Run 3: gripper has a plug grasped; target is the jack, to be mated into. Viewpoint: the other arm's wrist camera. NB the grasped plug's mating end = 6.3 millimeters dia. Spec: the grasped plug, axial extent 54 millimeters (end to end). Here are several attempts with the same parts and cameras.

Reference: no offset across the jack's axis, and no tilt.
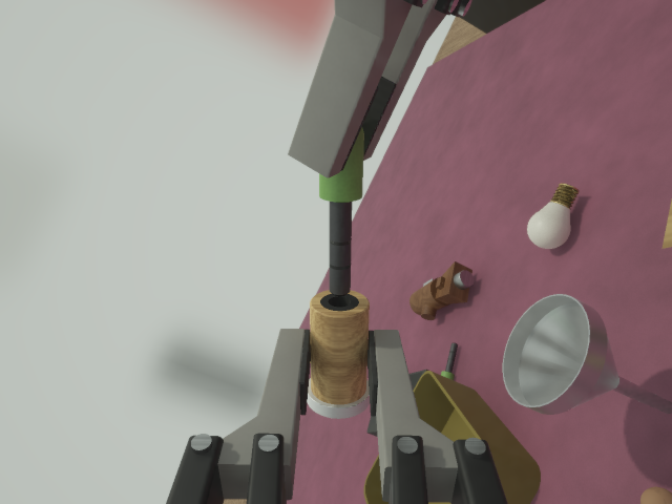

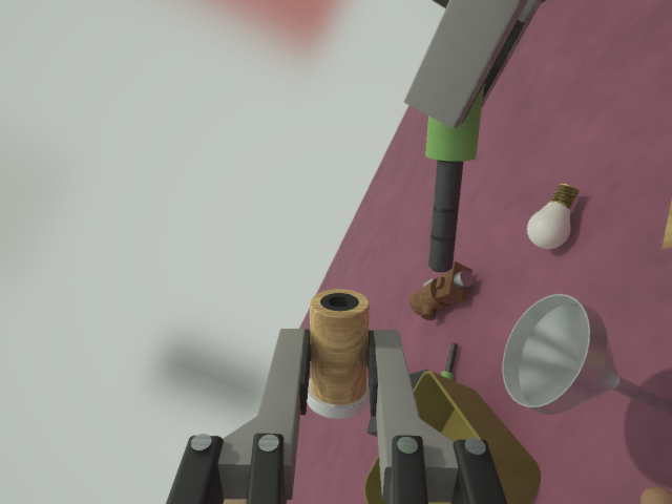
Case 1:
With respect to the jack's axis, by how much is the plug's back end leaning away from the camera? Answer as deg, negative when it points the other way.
0
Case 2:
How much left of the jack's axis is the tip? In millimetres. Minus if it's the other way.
-27.8
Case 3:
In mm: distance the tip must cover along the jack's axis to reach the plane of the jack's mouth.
16.8 mm

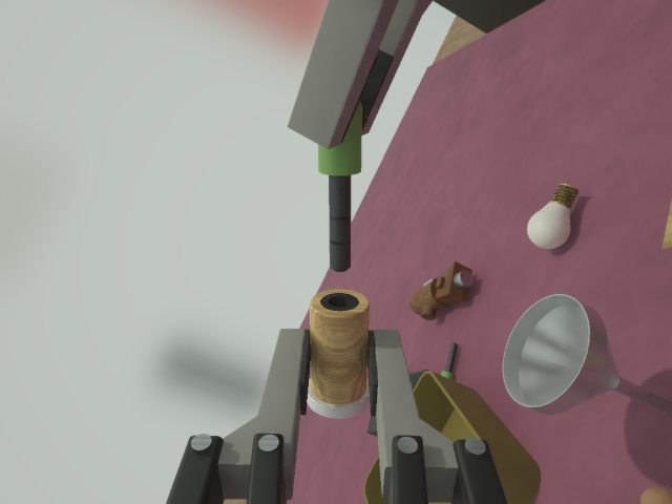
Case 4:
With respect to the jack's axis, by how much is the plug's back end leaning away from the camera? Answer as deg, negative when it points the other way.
0
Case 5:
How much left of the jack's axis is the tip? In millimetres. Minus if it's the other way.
0.0
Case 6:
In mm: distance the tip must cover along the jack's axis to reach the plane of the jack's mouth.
9.3 mm

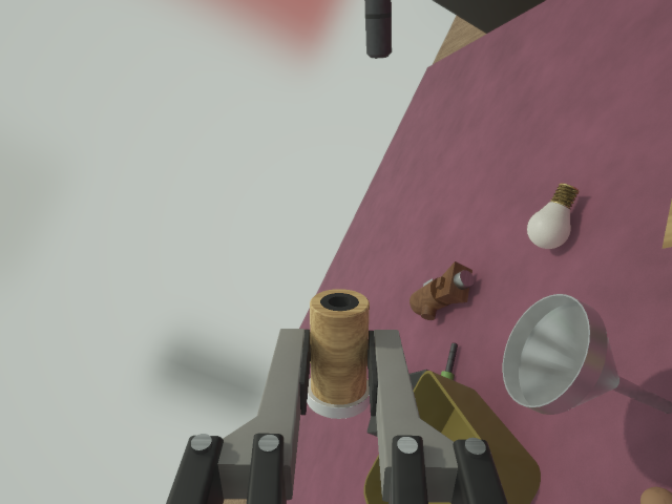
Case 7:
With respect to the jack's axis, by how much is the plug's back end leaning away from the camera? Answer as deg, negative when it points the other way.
-8
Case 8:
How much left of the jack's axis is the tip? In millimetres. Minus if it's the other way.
-9.2
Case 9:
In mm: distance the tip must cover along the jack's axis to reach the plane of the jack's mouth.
69.0 mm

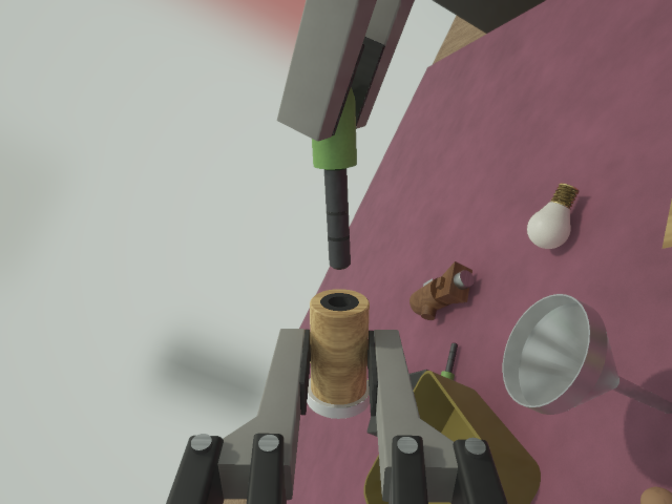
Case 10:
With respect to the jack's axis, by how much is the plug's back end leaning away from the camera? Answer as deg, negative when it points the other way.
1
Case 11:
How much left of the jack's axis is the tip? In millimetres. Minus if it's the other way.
0.0
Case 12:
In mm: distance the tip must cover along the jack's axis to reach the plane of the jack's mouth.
11.6 mm

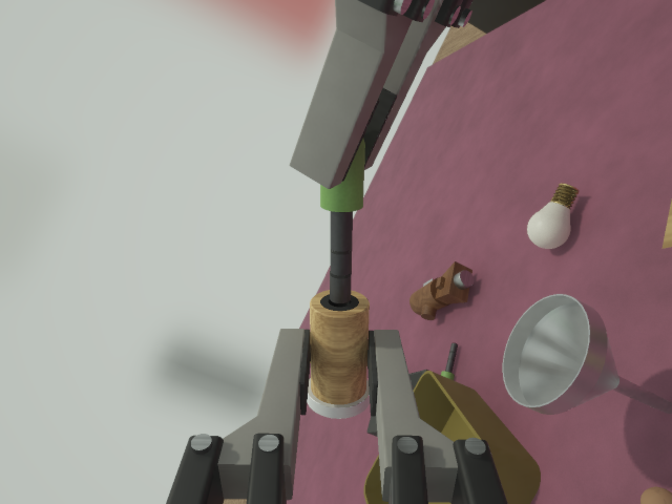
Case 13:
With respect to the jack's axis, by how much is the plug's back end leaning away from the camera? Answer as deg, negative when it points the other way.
0
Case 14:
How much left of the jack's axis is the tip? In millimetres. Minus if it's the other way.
-0.2
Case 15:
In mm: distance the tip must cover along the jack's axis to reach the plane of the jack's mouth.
0.2 mm

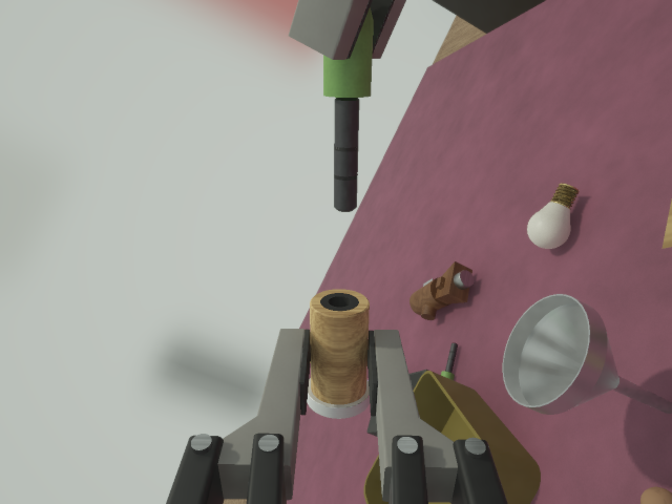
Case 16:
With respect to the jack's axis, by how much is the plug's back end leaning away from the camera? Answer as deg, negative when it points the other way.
0
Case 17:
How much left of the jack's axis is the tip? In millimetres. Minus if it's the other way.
-1.3
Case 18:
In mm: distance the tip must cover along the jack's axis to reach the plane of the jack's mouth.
29.9 mm

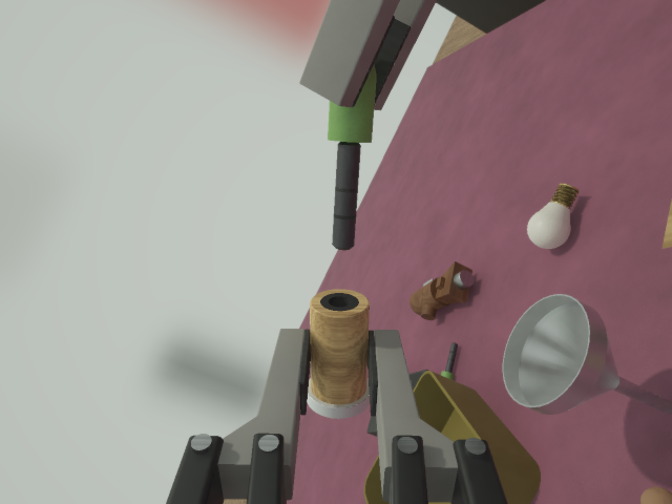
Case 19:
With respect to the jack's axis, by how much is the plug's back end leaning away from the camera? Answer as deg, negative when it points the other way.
7
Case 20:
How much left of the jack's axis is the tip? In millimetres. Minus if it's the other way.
-0.8
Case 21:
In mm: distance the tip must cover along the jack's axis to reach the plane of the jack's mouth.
18.0 mm
